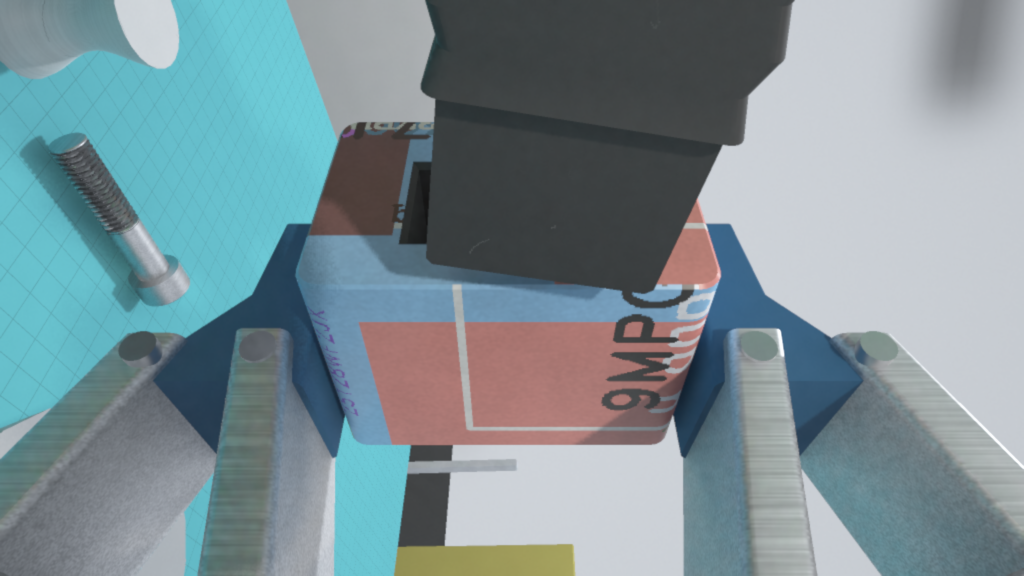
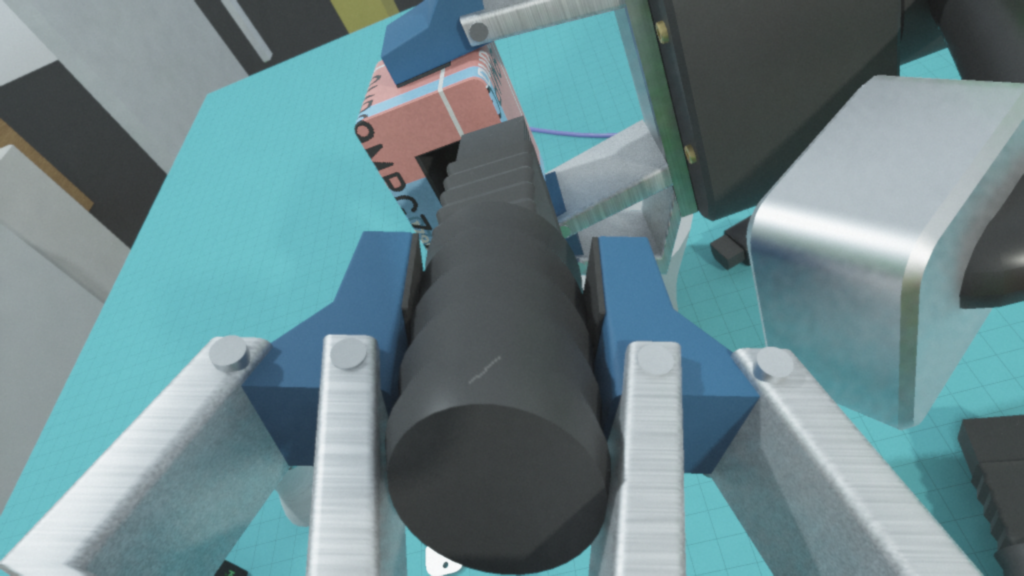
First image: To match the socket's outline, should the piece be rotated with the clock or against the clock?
against
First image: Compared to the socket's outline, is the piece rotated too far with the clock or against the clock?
with
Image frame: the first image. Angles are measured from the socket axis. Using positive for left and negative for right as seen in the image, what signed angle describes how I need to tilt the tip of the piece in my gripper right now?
-8°
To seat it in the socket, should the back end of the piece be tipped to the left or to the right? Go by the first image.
left
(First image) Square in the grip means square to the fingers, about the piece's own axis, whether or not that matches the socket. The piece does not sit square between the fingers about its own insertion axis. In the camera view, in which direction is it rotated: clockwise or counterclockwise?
Counterclockwise
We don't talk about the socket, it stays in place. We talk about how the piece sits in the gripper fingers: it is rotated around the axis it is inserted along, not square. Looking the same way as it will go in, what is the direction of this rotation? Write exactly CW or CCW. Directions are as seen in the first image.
CCW
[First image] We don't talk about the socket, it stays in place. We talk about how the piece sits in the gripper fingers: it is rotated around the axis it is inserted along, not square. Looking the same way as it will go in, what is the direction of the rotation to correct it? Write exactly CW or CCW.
CW
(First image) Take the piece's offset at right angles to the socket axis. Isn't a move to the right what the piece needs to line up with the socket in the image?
No
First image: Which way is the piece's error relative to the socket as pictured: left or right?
Right
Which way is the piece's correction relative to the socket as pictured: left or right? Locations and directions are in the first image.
Left
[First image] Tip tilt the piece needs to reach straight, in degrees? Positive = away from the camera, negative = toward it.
-2°
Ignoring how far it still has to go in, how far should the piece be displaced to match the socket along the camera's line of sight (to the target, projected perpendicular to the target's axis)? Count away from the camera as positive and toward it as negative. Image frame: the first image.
+13.5 mm
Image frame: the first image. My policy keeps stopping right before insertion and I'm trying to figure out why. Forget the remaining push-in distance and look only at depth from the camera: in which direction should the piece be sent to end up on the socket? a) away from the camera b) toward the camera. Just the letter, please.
a
